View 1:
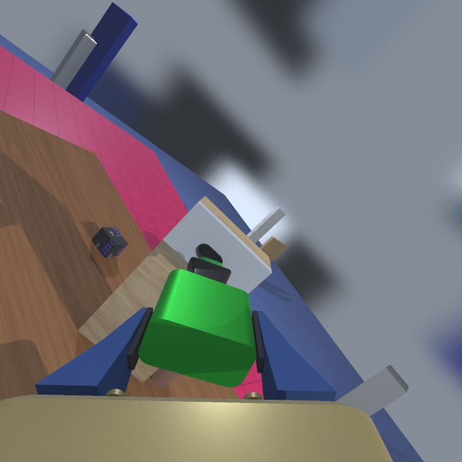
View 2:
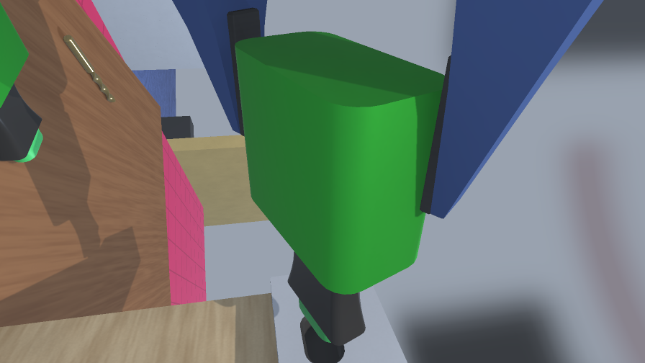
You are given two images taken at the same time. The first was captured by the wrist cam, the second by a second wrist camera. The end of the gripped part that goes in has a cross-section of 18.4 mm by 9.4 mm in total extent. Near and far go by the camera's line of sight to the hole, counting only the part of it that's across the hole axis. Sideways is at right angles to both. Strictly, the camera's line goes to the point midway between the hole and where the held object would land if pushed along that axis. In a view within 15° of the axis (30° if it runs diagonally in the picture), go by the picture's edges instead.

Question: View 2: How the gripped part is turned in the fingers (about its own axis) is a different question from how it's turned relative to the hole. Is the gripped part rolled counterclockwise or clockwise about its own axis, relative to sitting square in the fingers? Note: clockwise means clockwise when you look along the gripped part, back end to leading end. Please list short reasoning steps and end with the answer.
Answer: Across its leading end, its midline runs from (310, 323) to (337, 309)
Square in the fingers, that would run from (313, 327) to (333, 306)
So it's rolled about 20° clockwise
Answer: clockwise
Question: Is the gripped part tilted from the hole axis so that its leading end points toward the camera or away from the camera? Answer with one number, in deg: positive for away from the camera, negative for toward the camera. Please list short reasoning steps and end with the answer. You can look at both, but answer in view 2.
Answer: If it were straight, the gripped part would be seen about 45° from end-on
It's seen about 38° from end-on
Its back end leans 45 - 38 = 7° toward the camera, so its leading end points away from the camera
Answer: 7
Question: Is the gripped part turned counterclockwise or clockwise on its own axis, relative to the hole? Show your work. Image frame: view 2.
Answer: Across its leading end, its midline runs from (310, 323) to (337, 309)
Matched to the hole, that would run from (308, 319) to (339, 314)
So it's rolled about 22° counterclockwise
Answer: counterclockwise
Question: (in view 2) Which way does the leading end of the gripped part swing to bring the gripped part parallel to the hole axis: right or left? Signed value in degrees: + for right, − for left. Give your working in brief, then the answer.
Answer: Leading end at (323, 316)
50 mm back along its center line: (327, 162)
If it were straight, that would be at (324, 149)
The difference has a component of 2.6 px right
At about 4.62 px/mm, that's 2.6 / 4.62 = 0.6 mm
Its back end leans asin(0.6 / 50) = 1° that way, so its leading end points left
Answer: 1
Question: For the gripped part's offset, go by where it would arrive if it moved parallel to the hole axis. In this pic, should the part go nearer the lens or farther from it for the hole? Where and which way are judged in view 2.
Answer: Farther
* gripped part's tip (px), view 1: (209, 265)
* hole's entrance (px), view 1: (208, 256)
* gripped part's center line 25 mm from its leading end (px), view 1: (206, 287)
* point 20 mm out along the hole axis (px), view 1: (203, 268)
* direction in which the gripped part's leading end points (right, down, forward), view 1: [-0.01, -0.35, 0.94]
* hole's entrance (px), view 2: (321, 336)
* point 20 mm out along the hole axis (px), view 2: (321, 284)
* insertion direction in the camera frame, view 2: [0.00, 0.90, 0.44]
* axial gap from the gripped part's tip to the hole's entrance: 10.8 mm
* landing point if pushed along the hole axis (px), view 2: (323, 344)
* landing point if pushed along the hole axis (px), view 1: (212, 259)
